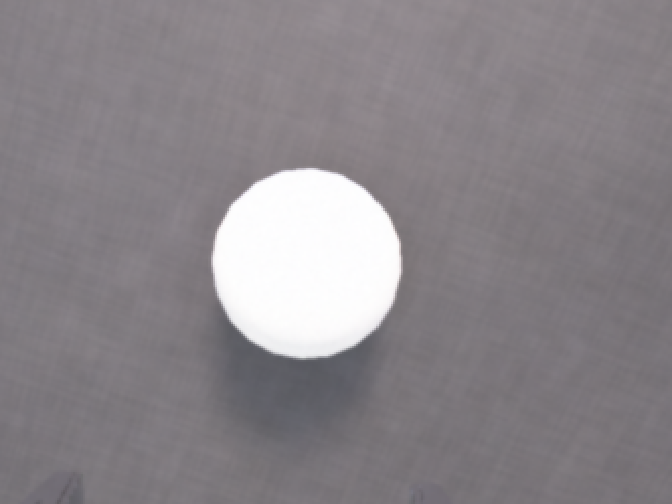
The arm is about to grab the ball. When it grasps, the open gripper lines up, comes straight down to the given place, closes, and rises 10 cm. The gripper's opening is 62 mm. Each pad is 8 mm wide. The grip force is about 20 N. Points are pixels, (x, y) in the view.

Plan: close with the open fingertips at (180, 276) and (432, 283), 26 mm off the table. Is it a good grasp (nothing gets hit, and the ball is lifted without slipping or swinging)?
Yes.
